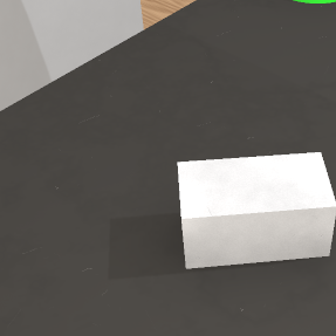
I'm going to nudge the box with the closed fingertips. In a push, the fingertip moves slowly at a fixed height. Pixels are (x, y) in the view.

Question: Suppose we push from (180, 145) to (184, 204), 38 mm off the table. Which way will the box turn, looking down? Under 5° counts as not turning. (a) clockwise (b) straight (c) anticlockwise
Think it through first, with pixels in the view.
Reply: In the view, it goes mostly down.
The center of mass is at (254, 209). Projected to the push's height, it's at (254, 189).
The push's line passes left of the center of mass.
Pushing down, left of the center of mass, turns it counterclockwise.
Answer: c
